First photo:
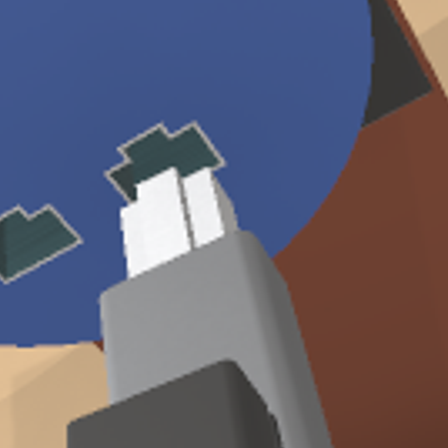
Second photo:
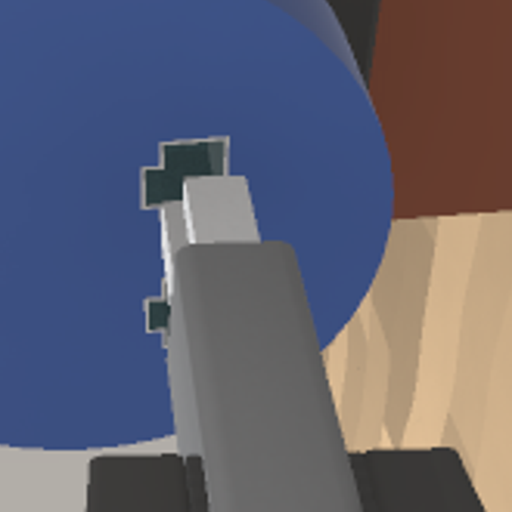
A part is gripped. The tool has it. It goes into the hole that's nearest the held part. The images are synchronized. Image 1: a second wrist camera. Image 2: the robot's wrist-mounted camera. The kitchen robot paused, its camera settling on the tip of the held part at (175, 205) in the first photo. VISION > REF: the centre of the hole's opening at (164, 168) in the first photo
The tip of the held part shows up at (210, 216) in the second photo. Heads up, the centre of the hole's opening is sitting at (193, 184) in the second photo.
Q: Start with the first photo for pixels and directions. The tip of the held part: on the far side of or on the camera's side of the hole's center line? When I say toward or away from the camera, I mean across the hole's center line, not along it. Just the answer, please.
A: far side
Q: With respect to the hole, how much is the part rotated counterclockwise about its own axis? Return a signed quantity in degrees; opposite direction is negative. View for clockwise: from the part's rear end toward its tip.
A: -3
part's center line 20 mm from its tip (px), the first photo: (198, 323)
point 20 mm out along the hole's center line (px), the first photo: (184, 278)
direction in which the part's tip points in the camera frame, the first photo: [0.01, -0.71, 0.70]
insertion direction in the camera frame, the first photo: [0.01, -0.71, 0.70]
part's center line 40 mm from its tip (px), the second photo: (262, 499)
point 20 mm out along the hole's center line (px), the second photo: (213, 300)
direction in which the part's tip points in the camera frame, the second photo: [0.01, -0.71, 0.70]
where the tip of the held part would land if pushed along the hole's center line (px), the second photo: (204, 183)
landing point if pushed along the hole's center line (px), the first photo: (169, 174)
